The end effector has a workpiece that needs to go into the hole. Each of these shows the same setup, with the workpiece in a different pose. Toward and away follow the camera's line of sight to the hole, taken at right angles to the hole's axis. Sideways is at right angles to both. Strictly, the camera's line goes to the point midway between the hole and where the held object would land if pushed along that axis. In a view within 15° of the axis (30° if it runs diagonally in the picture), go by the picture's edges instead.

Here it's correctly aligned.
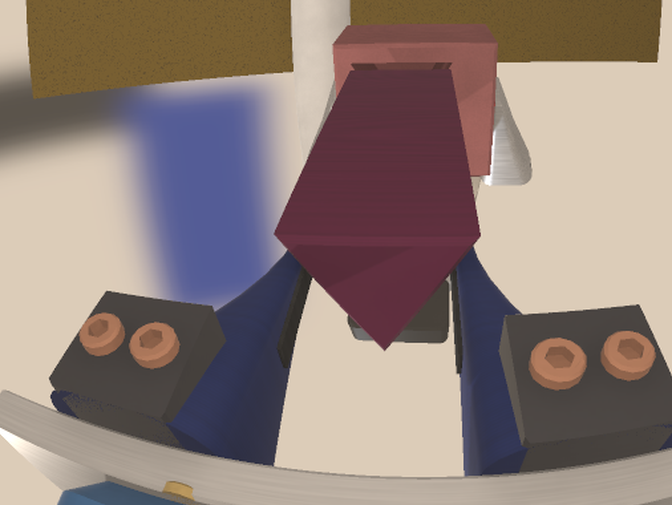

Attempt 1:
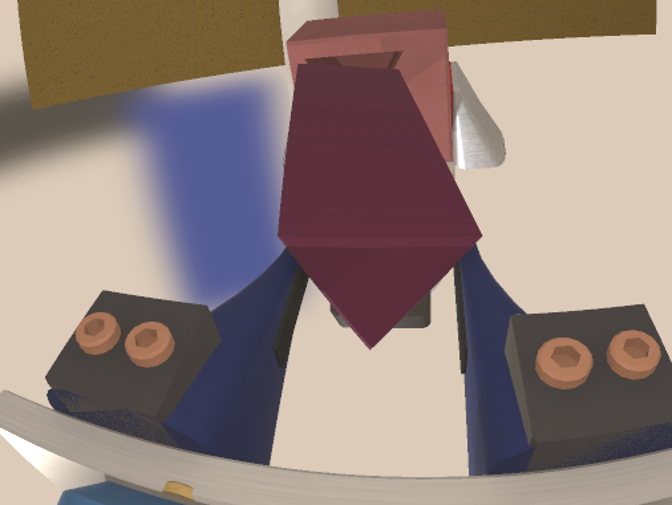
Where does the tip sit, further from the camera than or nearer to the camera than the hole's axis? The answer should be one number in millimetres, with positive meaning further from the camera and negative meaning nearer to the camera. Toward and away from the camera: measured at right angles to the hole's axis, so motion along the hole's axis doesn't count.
1

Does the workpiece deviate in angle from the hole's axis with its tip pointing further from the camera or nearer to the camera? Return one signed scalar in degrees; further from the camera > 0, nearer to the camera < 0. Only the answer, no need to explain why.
5

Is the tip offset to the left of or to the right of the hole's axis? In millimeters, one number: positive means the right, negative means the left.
-2

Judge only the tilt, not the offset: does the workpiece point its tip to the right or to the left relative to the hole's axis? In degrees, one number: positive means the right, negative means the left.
-10
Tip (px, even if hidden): (346, 92)
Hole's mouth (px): (356, 81)

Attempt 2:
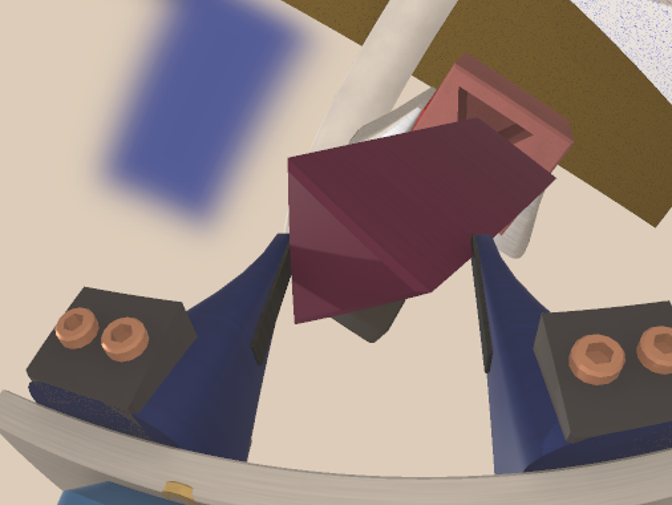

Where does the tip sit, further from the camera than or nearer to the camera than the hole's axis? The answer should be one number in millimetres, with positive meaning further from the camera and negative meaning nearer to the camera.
2

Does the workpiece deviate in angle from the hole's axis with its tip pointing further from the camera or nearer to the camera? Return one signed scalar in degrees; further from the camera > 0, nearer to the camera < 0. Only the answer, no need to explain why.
7

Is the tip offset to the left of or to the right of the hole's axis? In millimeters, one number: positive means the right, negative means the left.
11

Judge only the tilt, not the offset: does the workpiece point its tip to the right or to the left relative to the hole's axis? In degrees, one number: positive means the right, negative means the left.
17
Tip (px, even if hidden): (502, 169)
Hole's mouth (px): (482, 131)

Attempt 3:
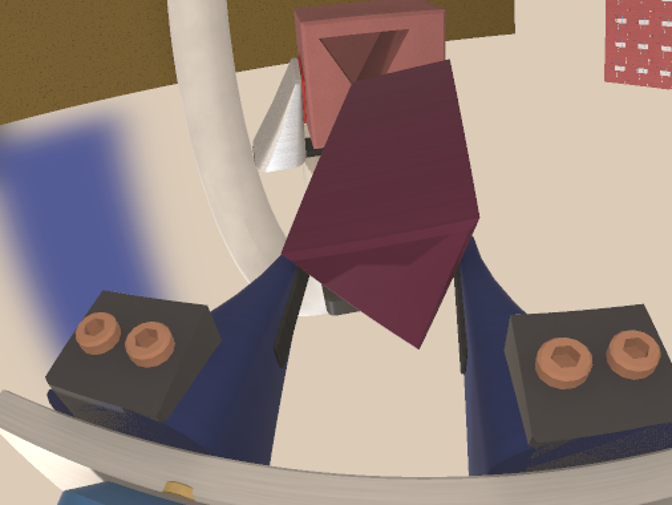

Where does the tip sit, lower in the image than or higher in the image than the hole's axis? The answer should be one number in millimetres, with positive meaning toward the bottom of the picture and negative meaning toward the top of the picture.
7

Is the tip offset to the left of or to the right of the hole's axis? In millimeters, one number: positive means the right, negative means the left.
8

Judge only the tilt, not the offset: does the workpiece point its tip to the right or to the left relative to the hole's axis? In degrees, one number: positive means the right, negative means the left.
20
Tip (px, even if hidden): (407, 95)
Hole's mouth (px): (366, 59)

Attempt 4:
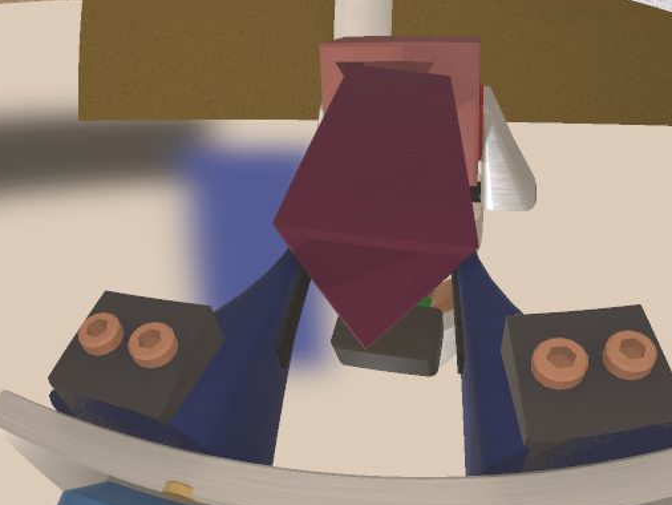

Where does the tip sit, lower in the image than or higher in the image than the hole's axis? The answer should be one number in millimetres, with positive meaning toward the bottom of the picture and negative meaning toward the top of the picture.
1

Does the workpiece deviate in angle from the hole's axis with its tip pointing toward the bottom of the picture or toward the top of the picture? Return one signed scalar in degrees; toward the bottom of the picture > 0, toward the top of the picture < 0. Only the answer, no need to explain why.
-9

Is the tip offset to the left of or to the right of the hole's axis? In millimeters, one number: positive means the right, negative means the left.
6

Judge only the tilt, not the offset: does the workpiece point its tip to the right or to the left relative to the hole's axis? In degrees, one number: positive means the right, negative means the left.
-7
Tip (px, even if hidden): (397, 95)
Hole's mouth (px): (384, 90)

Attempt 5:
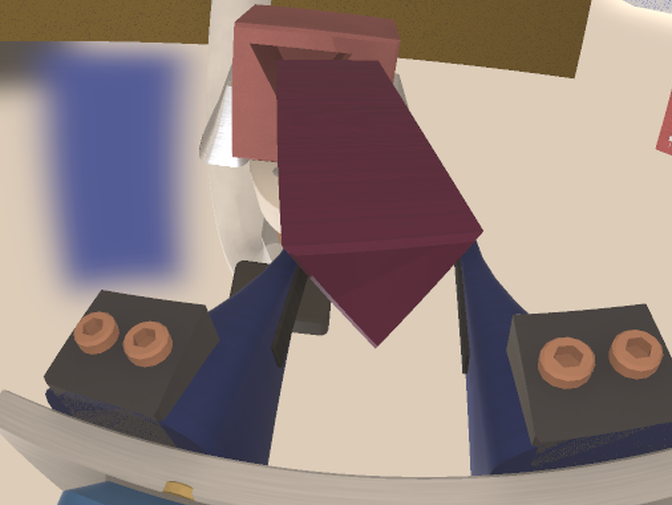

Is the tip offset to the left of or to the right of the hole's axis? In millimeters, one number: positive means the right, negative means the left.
11

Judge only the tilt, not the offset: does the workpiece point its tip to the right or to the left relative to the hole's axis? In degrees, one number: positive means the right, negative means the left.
-10
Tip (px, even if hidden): (326, 86)
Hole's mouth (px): (297, 76)

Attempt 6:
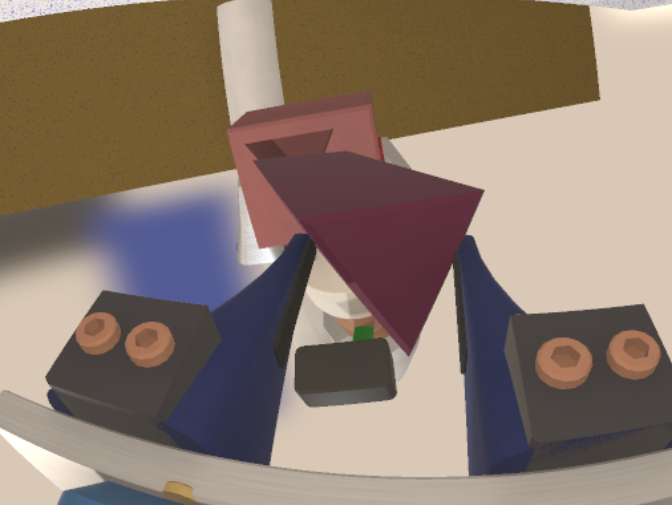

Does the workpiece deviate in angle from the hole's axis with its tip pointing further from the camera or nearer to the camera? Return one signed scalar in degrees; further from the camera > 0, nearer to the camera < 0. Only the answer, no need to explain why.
18

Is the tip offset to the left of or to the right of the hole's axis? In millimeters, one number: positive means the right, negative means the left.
6

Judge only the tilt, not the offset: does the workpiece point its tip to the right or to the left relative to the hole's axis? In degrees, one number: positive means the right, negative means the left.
-12
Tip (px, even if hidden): (302, 182)
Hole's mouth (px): (293, 162)
